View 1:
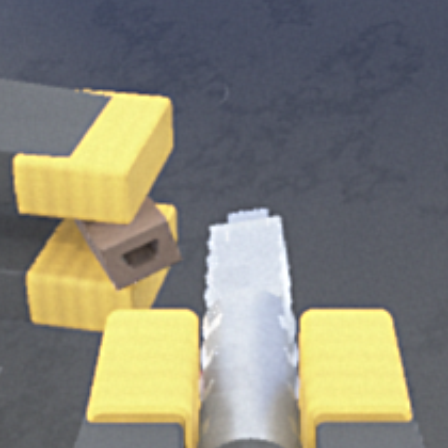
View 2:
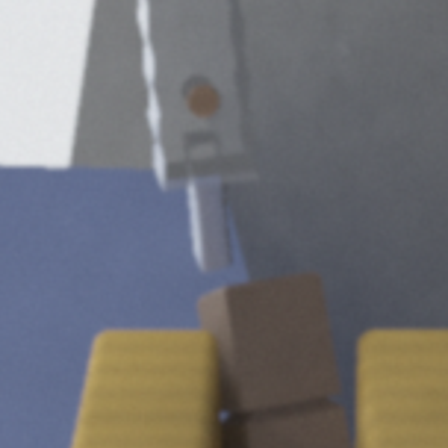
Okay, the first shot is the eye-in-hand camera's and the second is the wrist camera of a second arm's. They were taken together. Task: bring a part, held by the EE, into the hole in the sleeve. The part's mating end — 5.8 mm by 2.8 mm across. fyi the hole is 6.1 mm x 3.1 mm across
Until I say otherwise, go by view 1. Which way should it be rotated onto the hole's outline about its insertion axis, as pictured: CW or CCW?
CCW

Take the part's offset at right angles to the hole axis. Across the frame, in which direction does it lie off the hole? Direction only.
right

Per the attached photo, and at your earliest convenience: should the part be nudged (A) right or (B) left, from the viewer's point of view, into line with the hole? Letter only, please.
B

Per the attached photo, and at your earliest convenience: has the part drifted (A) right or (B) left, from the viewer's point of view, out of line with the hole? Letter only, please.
A

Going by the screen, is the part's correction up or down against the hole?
The correction is down on the screen.

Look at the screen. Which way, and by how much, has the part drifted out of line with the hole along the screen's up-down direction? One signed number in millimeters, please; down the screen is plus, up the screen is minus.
-5 mm

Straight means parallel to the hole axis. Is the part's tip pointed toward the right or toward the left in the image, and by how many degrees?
Toward the right, 21°

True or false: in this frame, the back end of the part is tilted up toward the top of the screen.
False

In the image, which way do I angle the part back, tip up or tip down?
Tip down
